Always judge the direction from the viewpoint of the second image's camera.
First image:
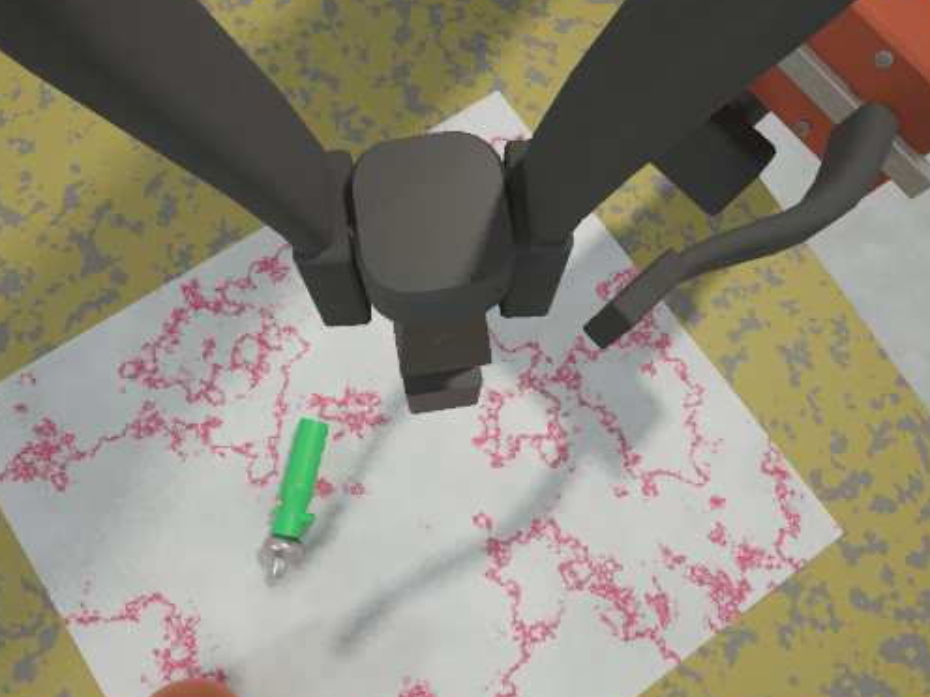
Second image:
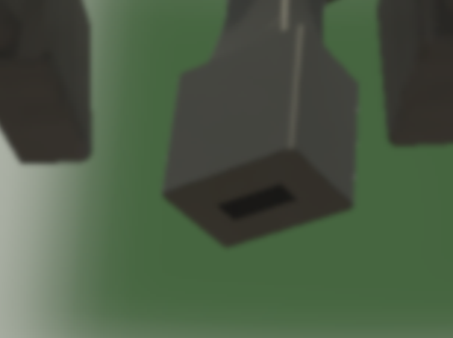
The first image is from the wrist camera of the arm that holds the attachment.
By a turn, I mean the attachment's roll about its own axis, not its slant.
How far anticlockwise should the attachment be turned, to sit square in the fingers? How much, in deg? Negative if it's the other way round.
+6
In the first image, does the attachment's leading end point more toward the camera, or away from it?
away
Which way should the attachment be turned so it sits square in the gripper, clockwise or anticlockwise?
anticlockwise
